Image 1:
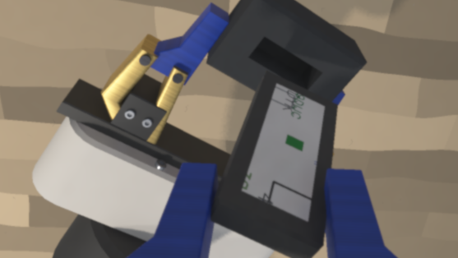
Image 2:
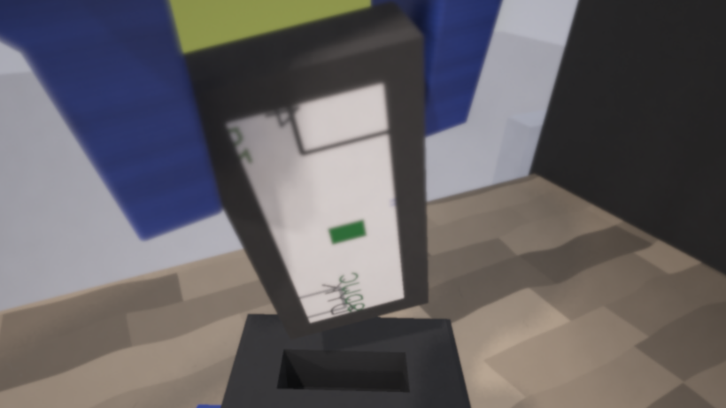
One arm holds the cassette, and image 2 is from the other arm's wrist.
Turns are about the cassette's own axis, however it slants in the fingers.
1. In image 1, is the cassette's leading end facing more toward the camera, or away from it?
away

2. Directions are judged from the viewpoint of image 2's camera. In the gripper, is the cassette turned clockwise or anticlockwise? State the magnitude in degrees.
21.7° clockwise
